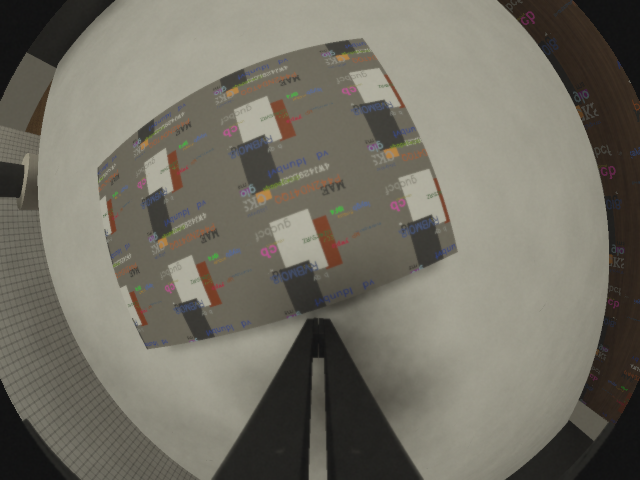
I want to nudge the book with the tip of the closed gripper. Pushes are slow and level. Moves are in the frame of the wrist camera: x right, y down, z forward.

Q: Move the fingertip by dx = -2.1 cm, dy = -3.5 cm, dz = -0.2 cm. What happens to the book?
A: It slides along with almost no turn.

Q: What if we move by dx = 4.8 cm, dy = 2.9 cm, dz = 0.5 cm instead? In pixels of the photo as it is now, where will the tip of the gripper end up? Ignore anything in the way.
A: (398, 364)
